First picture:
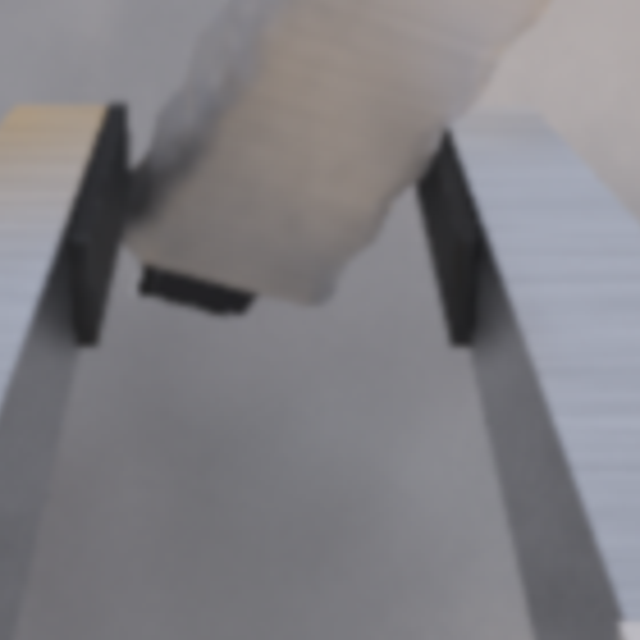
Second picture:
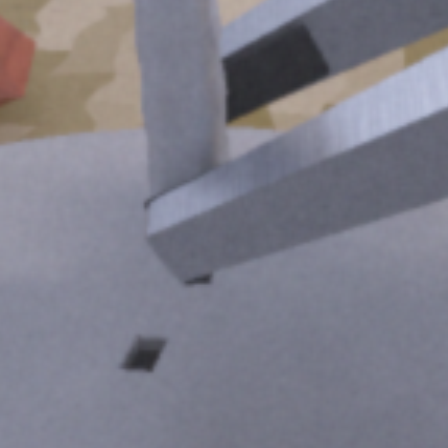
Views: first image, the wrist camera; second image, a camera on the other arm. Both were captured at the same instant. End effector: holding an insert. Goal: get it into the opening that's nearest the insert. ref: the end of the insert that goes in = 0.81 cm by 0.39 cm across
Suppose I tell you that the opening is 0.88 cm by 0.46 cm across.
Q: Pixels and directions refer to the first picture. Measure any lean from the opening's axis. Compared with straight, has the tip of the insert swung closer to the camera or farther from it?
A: closer
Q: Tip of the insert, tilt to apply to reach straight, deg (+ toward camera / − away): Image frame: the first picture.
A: -3°
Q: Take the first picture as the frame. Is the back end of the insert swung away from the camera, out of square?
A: Yes
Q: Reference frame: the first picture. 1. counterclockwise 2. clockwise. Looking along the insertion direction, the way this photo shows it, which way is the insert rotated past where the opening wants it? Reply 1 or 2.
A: 1
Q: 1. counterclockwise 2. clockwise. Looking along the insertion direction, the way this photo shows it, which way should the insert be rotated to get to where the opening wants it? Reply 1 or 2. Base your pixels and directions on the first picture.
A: 2
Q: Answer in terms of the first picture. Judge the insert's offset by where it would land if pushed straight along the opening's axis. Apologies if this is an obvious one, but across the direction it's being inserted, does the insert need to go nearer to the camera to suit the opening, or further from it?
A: further
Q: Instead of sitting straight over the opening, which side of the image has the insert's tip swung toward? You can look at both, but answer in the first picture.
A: Left
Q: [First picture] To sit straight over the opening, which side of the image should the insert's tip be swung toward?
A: Right
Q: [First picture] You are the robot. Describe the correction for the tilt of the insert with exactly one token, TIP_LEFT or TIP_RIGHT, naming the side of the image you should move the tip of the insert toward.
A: TIP_RIGHT
